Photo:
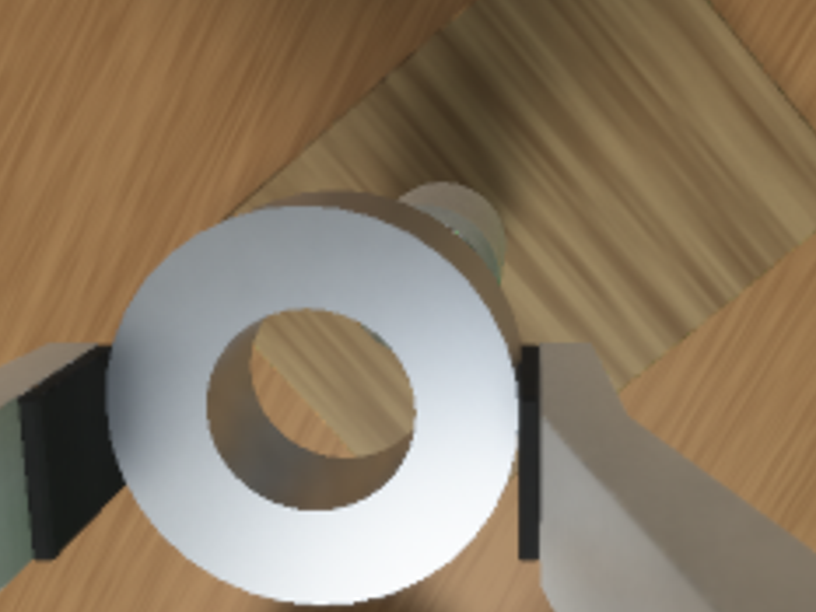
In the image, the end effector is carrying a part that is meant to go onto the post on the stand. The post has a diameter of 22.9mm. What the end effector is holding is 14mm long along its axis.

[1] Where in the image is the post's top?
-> [420, 284]
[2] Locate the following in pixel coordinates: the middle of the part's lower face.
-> [342, 369]
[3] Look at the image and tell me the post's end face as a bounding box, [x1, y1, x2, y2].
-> [355, 220, 485, 347]
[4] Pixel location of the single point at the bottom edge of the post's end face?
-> [421, 347]
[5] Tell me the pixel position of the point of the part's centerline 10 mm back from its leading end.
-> [321, 397]
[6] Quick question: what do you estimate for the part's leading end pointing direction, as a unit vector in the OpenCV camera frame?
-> [0.04, -0.14, 0.99]
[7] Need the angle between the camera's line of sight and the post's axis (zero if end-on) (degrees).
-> 15
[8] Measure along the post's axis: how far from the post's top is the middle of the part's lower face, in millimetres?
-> Unclear from nearly end-on: probably 10 to 24 mm. A look from the side would settle it.
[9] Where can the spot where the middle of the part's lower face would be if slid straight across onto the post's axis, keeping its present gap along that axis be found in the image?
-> [406, 310]
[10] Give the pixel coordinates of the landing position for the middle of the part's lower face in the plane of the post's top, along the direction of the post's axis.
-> [364, 337]
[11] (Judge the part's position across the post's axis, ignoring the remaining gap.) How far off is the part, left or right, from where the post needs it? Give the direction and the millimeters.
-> 8.3 mm left
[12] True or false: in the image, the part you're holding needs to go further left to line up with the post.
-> False
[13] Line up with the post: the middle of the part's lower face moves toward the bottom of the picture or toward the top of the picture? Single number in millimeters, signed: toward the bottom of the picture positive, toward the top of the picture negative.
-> -7.9
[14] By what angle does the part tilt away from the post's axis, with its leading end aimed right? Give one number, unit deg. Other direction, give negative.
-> 2
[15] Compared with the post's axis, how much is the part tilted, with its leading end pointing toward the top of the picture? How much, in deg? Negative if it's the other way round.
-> 0
